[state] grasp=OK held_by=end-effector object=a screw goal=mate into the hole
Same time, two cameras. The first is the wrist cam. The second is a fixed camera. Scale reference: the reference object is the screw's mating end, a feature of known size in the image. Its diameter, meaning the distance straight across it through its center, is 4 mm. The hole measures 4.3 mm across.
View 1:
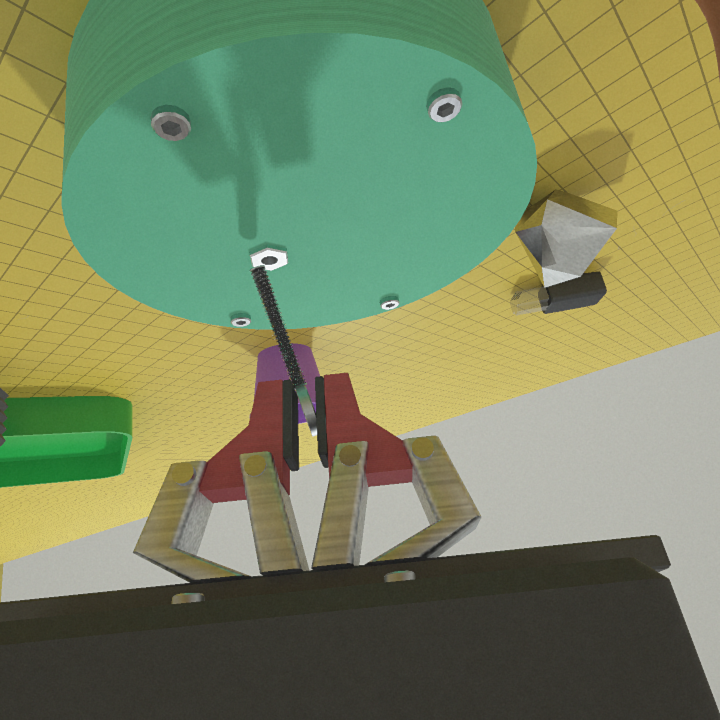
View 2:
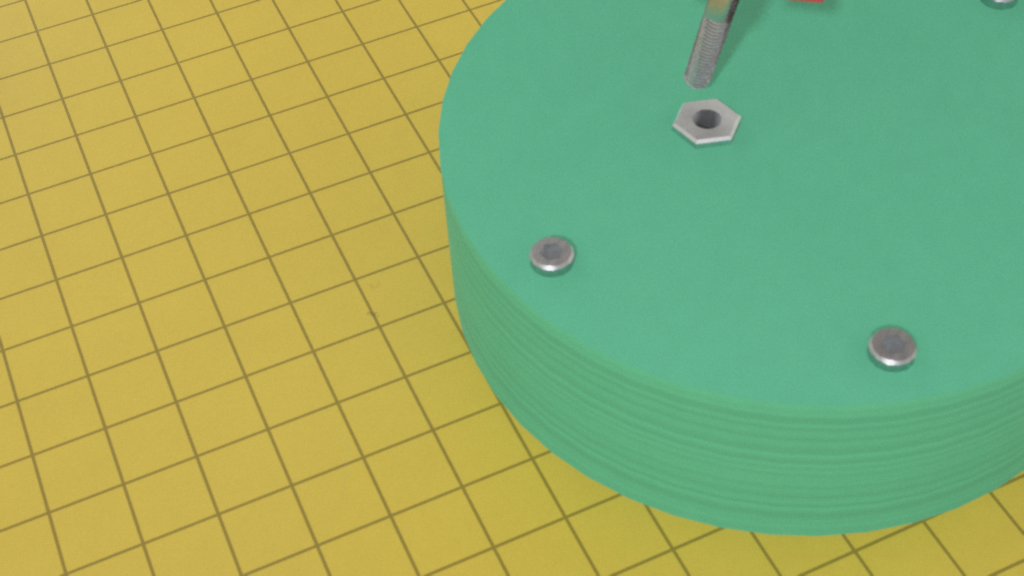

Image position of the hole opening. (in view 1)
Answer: (269, 260)
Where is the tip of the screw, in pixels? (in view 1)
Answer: (257, 267)
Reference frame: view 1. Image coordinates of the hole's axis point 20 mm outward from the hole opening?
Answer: (278, 334)
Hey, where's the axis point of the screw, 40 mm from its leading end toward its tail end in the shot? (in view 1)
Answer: (313, 424)
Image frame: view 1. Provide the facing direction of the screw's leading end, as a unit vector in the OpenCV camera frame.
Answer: [-0.33, -0.94, -0.07]
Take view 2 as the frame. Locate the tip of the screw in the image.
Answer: (697, 77)
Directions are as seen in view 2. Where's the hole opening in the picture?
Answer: (706, 119)
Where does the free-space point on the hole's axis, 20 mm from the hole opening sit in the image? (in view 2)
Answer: (715, 10)
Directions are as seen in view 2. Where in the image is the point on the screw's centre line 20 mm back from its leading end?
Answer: (718, 15)
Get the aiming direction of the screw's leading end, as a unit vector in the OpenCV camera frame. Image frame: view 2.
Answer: [-0.01, 0.28, 0.96]
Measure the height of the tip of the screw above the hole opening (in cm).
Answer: 0.39 cm
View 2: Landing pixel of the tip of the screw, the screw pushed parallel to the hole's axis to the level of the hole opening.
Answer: (695, 97)
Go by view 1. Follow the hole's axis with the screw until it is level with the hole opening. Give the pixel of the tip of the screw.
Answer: (255, 253)
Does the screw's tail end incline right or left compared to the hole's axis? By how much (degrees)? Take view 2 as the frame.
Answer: right, 6.6 degrees
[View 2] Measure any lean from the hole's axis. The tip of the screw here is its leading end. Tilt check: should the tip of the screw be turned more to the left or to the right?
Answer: right
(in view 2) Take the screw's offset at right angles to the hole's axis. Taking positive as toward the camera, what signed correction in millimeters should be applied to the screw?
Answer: +4.5 mm
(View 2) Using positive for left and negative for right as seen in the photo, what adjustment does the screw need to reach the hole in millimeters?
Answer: -1.9 mm
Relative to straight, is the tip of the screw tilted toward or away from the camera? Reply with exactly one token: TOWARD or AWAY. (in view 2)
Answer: AWAY
